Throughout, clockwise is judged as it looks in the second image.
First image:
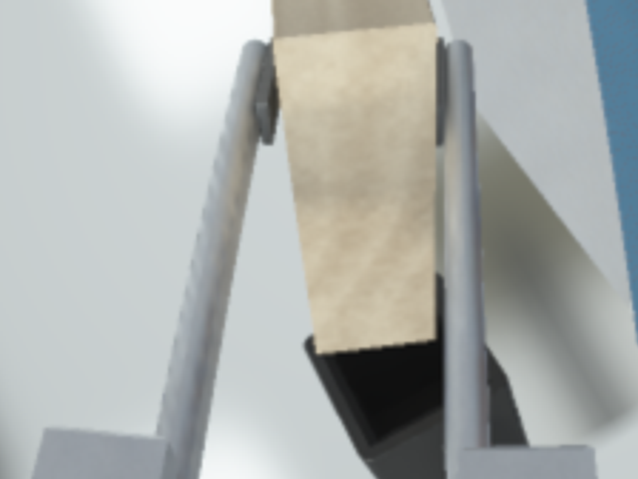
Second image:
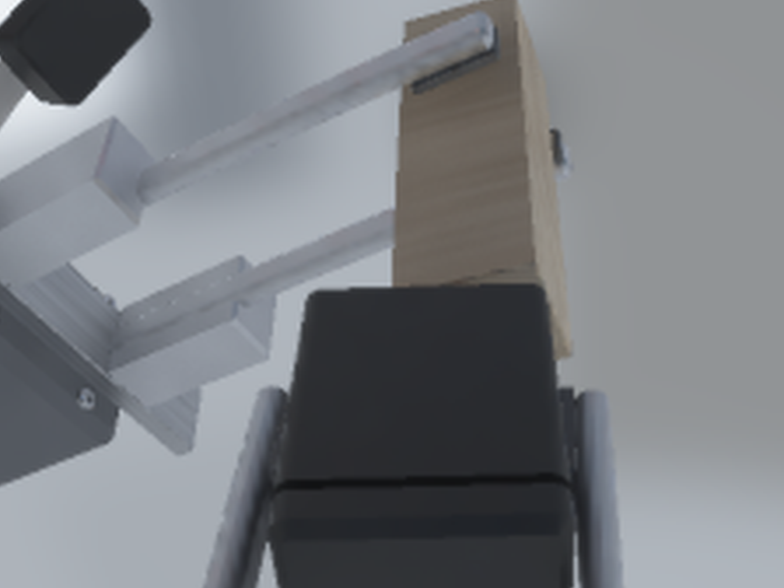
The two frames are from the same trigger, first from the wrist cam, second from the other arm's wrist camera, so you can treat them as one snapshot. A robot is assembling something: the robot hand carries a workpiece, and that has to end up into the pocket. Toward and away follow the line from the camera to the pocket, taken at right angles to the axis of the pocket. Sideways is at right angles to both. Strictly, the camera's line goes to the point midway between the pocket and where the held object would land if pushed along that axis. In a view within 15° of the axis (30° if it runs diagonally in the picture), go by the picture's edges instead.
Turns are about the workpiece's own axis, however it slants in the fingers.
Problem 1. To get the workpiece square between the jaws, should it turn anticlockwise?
Yes
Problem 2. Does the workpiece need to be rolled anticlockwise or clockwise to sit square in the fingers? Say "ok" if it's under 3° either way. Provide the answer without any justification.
Anticlockwise
